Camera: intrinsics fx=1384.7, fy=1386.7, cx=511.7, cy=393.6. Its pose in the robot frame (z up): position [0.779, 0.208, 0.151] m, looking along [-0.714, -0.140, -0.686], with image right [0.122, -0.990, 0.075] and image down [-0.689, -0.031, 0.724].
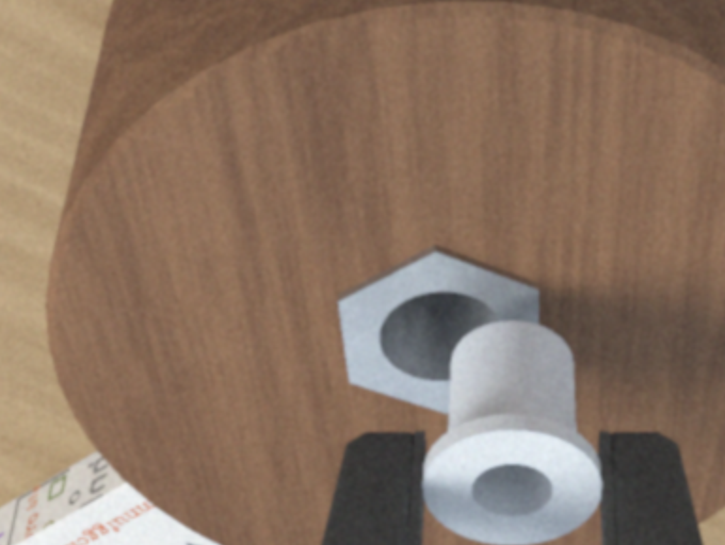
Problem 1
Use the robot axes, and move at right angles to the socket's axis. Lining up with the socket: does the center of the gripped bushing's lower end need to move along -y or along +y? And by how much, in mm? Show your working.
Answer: Move right ≈ -7.1 mm, along [0.16, -0.99, 0.00]
Move farther from the camera ≈ -0.2 mm, along [-0.99, -0.16, 0.00]
y: -7.1 × -0.99 + -0.2 × -0.16 = 7.1 mm
Answer: 7.1 mm +y
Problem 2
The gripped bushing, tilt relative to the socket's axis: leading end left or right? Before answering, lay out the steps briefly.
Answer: Leading end at (512, 365)
10 mm back along its center line: (512, 438)
If it were straight, that would be at (519, 438)
The difference has a component of 7.6 px left
At about 10.23 px/mm, that's 7.6 / 10.23 = 0.7 mm
Its tail end leans asin(0.7 / 10) = 4° that way, so its leading end points right
Answer: Right
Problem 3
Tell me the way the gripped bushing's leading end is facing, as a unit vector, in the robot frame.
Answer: [0.01, -0.07, -1.00]
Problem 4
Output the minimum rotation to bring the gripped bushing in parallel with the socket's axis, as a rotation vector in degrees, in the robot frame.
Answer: [4, 0, 0]
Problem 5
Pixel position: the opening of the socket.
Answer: (441, 337)
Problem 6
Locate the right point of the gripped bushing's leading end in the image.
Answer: (573, 363)
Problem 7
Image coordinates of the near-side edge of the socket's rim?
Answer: (436, 291)
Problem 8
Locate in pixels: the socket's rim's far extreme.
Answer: (446, 380)
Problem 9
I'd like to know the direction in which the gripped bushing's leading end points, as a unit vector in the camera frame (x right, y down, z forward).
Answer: [0.00, -0.72, 0.69]
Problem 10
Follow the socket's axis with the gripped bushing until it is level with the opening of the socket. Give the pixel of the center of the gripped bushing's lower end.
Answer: (508, 333)
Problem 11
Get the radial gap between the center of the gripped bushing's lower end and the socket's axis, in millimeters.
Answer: 7.1
